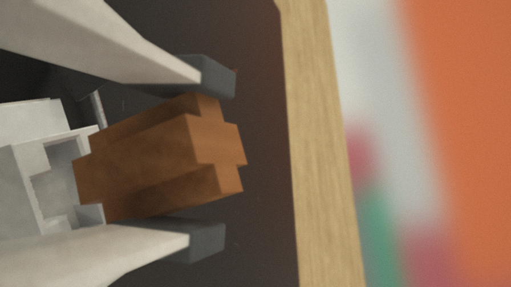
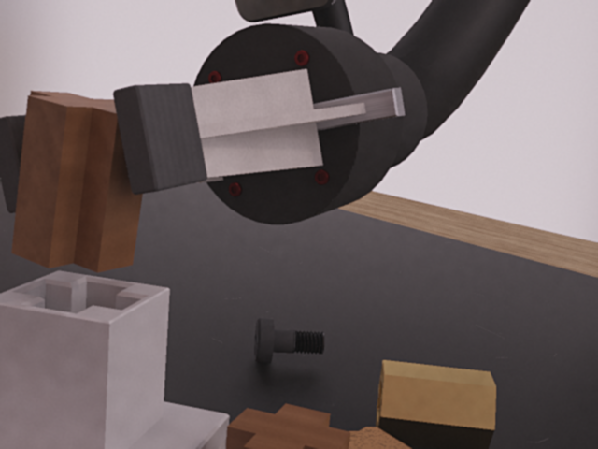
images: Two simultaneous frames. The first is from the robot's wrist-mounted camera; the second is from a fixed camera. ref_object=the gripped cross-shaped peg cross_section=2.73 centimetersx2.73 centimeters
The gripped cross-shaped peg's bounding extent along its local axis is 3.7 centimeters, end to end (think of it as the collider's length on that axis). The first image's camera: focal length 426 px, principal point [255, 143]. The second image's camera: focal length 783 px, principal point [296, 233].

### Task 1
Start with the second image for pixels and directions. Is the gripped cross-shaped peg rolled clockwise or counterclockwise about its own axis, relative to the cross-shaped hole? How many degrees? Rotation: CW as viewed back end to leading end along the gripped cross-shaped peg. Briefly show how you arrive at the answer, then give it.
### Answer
Across its leading end, its midline runs from [34, 237] to [115, 268]
Matched to the cross-shaped hole, that would run from [24, 239] to [124, 265]
So it's rolled about 15° clockwise
Final answer: clockwise, 15°
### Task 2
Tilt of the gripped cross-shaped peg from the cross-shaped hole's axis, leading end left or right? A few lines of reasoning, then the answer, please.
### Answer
Leading end at [73, 252]
30 mm back along its center line: [88, 131]
If it were straight, that would be at [77, 129]
The difference has a component of 11.1 px right
At about 4.4 px/mm, that's 11.1 / 4.4 = 2.5 mm
Its back end leans asin(2.5 / 30) = 5° that way, so its leading end points left
Final answer: left
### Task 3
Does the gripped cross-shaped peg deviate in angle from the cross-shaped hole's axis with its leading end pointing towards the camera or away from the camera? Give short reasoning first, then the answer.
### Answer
If it were straight, the gripped cross-shaped peg would be seen about 77° from end-on
It's seen about 73° from end-on
Its back end leans 77 - 73 = 4° towards the camera, so its leading end points away from the camera
Final answer: away
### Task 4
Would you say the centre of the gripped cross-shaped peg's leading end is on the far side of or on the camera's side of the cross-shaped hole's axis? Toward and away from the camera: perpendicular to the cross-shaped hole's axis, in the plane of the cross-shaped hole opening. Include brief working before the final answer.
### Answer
The second image: leading end at [73, 252], cross-shaped hole at [81, 293]
The first image: leading end at [112, 181], cross-shaped hole at [77, 186]
Let g be the gap along the axis, d the offset away from the second image's camera, and s the offset to the right in the second image
s ≈ -2.2 mm
In the second image it looks 10.0 mm out along the axis: 0.96 g + 0.28 d = 10.0
In the first image it looks 9.4 mm out along the axis: 0.71 g - 0.57 d - 0.42 s = 9.4
Solving: g = 10.8 mm, d = -1.4 mm
Final answer: camera's side
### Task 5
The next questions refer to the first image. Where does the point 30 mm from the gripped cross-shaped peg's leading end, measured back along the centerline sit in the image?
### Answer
[197, 149]
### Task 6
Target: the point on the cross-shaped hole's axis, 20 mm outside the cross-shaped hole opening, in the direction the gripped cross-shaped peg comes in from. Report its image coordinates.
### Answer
[132, 173]
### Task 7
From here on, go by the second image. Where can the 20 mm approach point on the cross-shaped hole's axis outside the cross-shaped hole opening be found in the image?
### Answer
[83, 214]
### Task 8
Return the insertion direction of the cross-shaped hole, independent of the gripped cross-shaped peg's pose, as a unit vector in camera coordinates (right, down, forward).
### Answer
[-0.08, 0.98, 0.19]
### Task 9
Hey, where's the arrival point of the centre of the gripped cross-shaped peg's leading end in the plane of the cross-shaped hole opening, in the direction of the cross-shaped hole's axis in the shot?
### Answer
[72, 295]
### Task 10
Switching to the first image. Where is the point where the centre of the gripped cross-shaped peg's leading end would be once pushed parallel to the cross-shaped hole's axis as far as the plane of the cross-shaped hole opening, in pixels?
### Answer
[84, 188]
